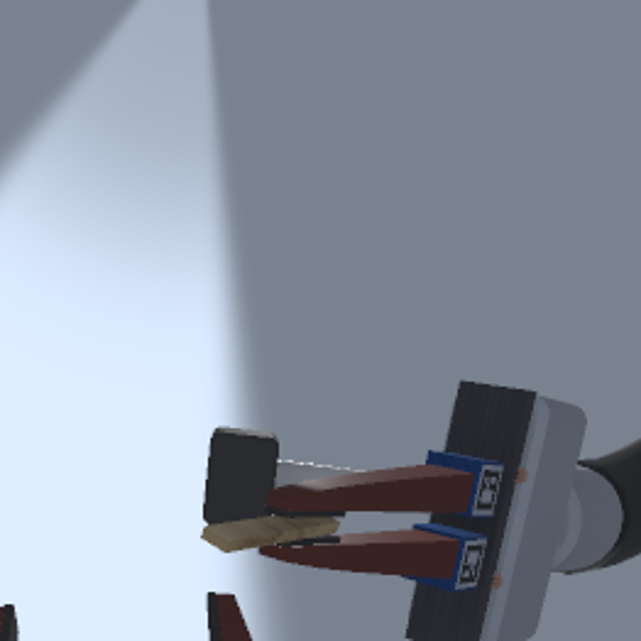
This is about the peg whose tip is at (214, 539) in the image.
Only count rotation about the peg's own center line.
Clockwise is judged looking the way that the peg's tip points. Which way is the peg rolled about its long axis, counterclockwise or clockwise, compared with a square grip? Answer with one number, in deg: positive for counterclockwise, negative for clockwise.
+13
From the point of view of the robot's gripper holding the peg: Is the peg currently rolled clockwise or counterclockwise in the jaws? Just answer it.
counterclockwise
